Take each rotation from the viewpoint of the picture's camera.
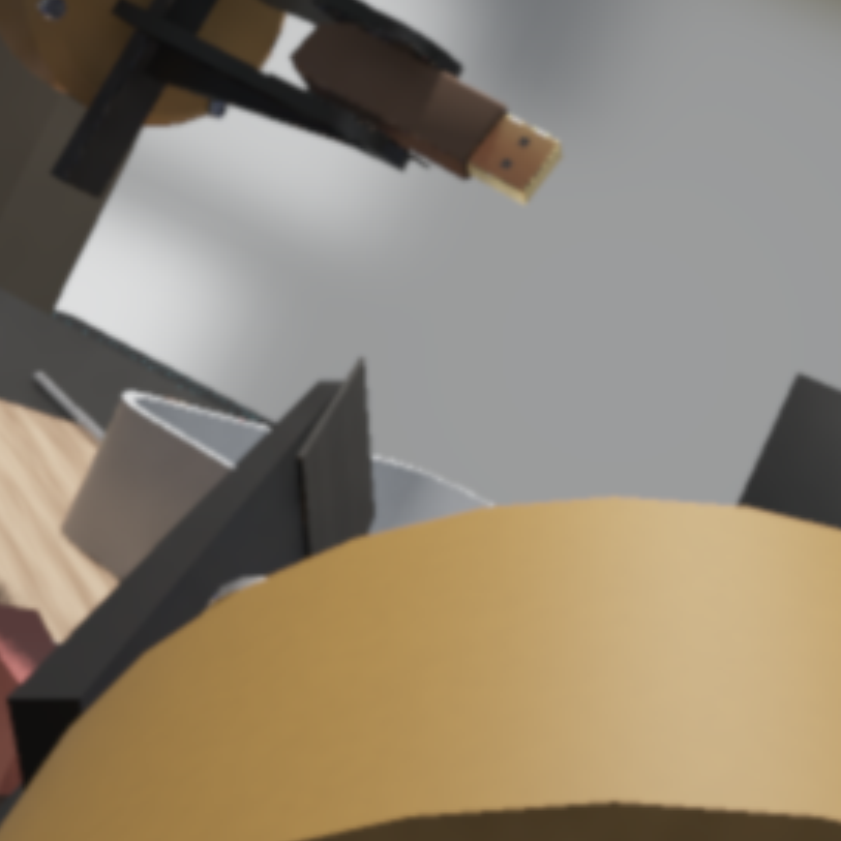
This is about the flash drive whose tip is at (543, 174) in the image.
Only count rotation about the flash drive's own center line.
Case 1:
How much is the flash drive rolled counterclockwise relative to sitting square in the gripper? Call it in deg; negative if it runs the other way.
-18.5
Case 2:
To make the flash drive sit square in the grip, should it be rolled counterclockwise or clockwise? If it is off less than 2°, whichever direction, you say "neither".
Counterclockwise
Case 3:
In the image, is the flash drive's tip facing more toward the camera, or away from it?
Toward
